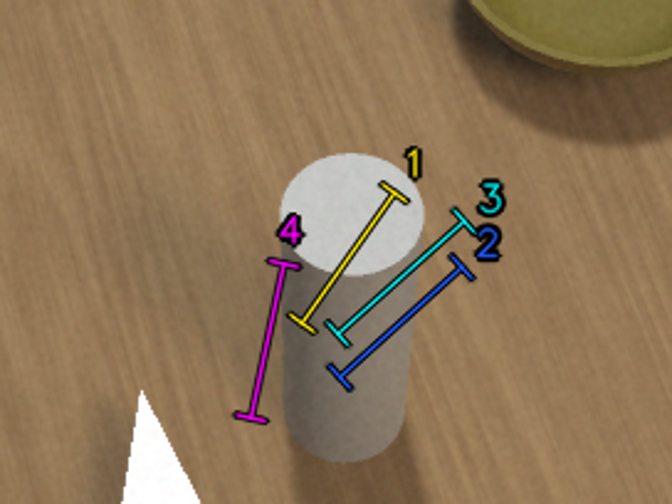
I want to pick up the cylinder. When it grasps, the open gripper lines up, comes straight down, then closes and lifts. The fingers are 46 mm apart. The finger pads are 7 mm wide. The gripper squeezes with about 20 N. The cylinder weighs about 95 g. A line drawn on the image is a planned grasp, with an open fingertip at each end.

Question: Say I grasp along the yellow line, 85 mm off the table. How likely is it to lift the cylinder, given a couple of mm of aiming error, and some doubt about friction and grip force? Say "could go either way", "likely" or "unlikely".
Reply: likely
